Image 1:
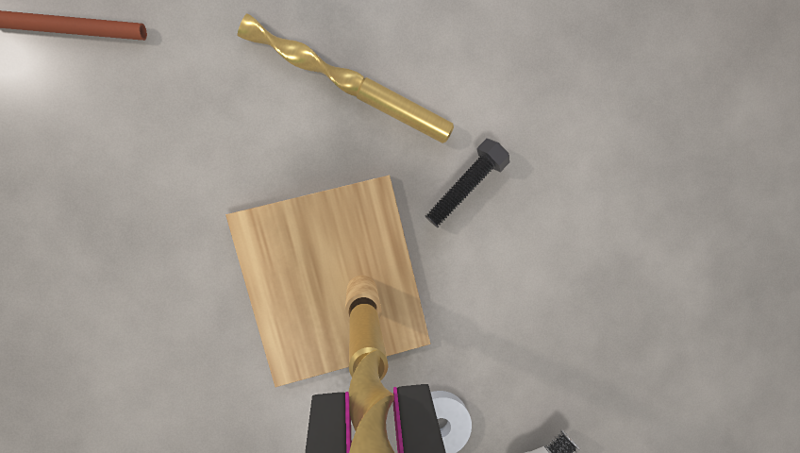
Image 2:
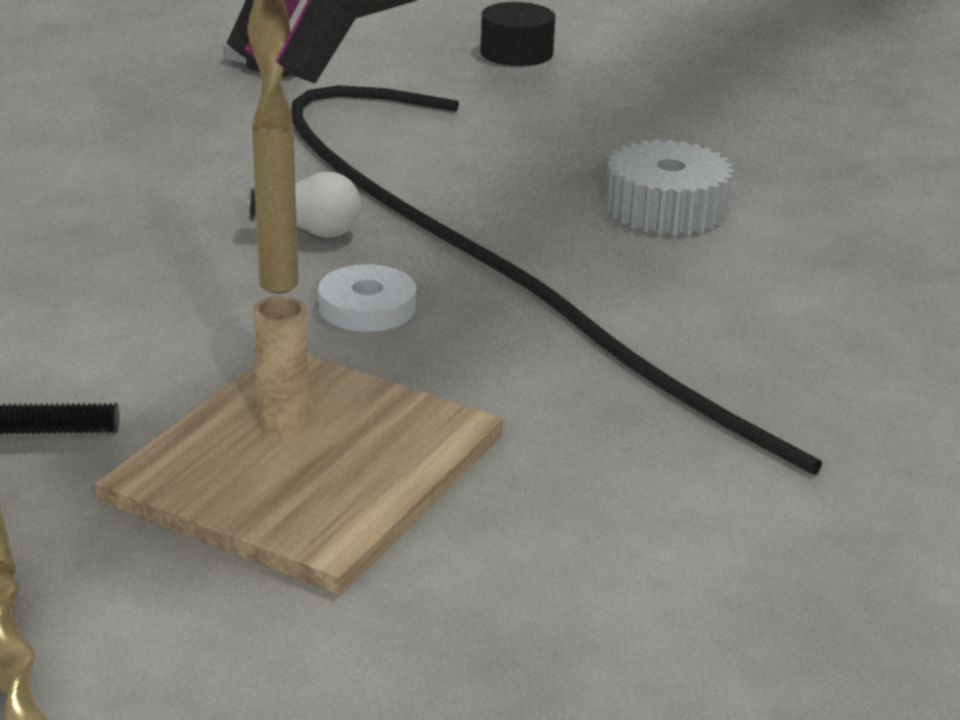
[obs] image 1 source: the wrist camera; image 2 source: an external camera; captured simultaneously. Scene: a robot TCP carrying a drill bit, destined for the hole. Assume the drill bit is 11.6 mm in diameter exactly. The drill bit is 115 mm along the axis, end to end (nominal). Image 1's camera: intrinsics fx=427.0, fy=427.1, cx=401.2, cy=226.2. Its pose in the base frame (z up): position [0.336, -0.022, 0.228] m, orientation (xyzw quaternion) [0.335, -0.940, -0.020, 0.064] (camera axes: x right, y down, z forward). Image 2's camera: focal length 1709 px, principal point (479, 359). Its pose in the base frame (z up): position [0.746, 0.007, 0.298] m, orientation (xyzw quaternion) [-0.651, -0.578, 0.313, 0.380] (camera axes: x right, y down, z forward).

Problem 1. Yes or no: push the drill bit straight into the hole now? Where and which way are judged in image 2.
Yes. It's lined up and straight, so slide it straight in.
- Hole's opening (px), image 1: (363, 311)
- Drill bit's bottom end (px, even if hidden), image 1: (363, 316)
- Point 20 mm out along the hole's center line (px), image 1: (364, 326)
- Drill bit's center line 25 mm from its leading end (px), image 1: (365, 337)
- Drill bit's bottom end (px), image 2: (278, 286)
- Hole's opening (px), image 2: (279, 308)
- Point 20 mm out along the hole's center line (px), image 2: (277, 249)
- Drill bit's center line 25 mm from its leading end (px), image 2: (275, 209)
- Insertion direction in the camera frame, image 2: [-0.03, 0.86, 0.52]
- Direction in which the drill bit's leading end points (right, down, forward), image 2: [-0.03, 0.86, 0.51]
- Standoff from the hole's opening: 7.7 mm
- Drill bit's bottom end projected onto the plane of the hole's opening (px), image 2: (279, 308)
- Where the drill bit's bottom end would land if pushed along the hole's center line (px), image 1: (363, 311)
